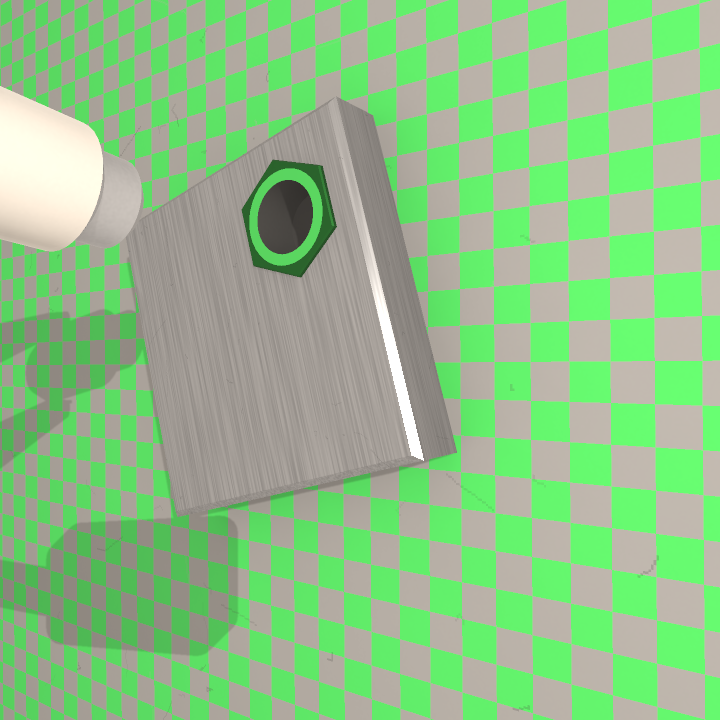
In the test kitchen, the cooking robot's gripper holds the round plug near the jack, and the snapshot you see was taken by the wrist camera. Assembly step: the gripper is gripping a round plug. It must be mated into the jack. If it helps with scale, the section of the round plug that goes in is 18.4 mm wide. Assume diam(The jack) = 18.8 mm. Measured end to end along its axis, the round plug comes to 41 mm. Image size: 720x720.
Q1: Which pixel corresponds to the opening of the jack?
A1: (284, 217)
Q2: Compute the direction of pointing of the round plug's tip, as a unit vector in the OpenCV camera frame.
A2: [0.56, 0.11, 0.82]
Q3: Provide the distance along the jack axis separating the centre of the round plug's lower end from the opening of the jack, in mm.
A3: 44.5 mm
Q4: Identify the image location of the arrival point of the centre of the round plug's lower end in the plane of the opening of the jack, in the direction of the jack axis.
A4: (270, 238)
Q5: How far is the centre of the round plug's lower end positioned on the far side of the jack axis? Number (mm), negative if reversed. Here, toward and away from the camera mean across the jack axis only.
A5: 3.4
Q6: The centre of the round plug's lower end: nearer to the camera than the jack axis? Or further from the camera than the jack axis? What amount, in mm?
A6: Further, 3.4 mm
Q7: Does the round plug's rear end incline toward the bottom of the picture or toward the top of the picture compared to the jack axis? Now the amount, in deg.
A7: Up, 6 degrees
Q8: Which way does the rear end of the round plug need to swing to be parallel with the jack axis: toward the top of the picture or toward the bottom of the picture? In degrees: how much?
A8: Down, 6 degrees
